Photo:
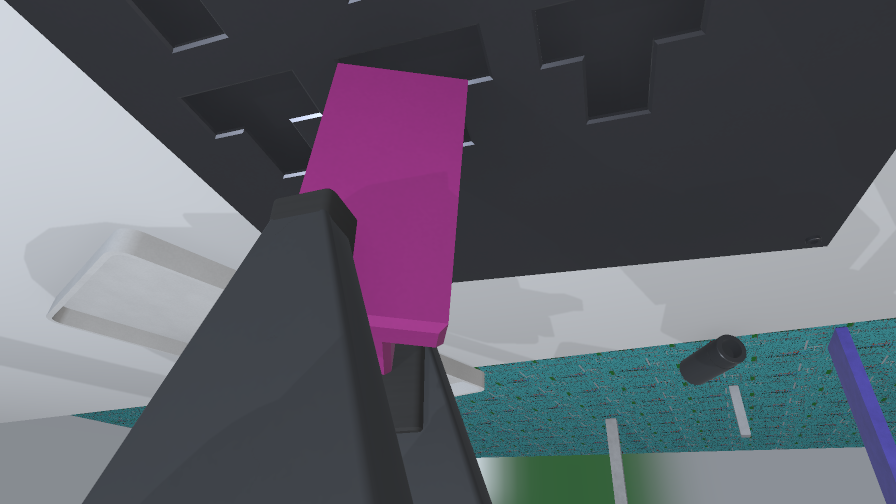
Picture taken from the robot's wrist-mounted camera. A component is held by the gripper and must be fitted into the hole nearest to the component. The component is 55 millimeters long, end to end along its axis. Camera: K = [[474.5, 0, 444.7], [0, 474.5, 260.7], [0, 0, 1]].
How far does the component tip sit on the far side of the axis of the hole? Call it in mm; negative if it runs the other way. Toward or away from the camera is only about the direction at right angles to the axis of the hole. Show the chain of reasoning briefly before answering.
Tip at [403, 116], hole at [427, 101]
Gap along the axis ≈ 3.6 mm
Pushed straight in, it lands at [404, 105]
Its miss has a component of 7.1 px away from the camera
Scale that way ≈ 3.47 px/mm
Offset = 7.1 / 3.47 = 2.0 mm
=> +2.0

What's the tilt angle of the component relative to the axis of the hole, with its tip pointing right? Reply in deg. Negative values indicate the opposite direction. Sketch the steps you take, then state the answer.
Tip at [403, 116]
30 mm back along its center line: [383, 227]
If it were straight, that would be at [388, 227]
The difference has a component of 4.5 px left
At about 5.25 px/mm, that's 4.5 / 5.25 = 0.9 mm
Its tail end leans asin(0.9 / 30) = 2° that way, so its tip points right
=> +2

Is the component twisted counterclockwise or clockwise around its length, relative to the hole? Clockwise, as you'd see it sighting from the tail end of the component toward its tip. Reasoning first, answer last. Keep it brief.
Across its tip, its midline runs from [350, 110] to [455, 123]
Matched to the hole, that would run from [355, 125] to [453, 107]
So it's rolled about 22° clockwise
=> Clockwise

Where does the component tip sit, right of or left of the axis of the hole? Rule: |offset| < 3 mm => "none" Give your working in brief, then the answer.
Tip at [403, 116], hole at [427, 101]
Gap along the axis ≈ 3.6 mm
Pushed straight in, it lands at [404, 105]
Its miss has a component of 22.5 px left
Scale that way ≈ 4.44 px/mm
Offset = 22.5 / 4.44 = 5.1 mm
=> Left

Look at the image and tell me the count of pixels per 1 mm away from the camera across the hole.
3.5

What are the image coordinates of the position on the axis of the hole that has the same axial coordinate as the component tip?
[426, 113]
